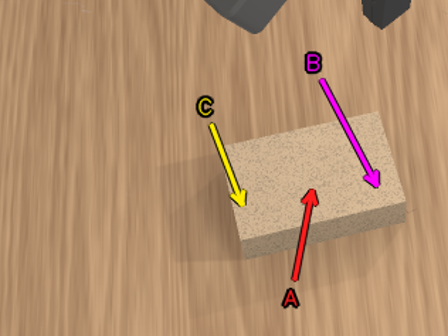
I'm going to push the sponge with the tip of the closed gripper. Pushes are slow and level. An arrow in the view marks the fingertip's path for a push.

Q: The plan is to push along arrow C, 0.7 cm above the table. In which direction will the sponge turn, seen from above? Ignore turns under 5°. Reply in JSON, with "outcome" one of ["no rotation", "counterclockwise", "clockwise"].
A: {"outcome": "counterclockwise"}
